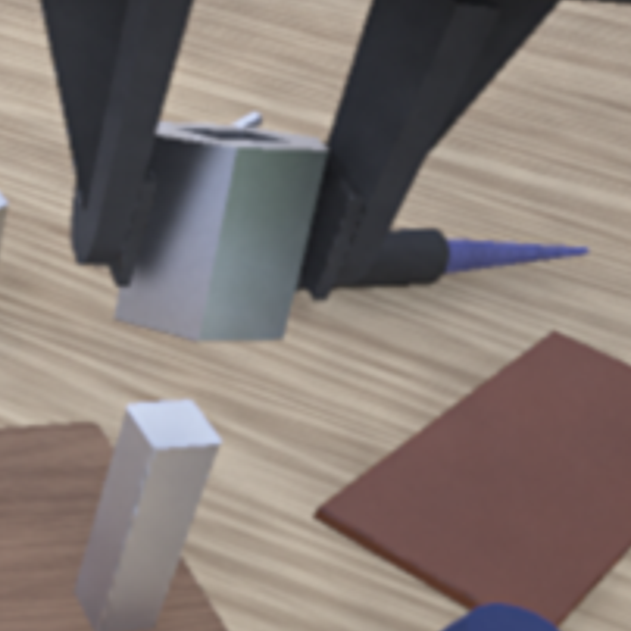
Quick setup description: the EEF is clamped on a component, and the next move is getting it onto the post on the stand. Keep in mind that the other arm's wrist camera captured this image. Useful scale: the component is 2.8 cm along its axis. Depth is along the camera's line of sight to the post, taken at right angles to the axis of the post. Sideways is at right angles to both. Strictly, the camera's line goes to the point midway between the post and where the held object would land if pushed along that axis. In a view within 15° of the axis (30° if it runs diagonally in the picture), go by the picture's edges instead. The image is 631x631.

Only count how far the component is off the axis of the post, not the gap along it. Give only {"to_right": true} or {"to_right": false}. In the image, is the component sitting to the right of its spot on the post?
{"to_right": false}
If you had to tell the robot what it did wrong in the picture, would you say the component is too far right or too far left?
I'd say it's too far left.
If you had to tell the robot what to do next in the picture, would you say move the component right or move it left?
I'd say move it right.
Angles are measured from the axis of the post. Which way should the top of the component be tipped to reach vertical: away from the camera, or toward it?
toward
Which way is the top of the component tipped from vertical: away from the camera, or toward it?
away
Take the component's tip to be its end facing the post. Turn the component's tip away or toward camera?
away
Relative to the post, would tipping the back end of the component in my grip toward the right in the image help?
Yes
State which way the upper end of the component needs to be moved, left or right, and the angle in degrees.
Right, 6 degrees
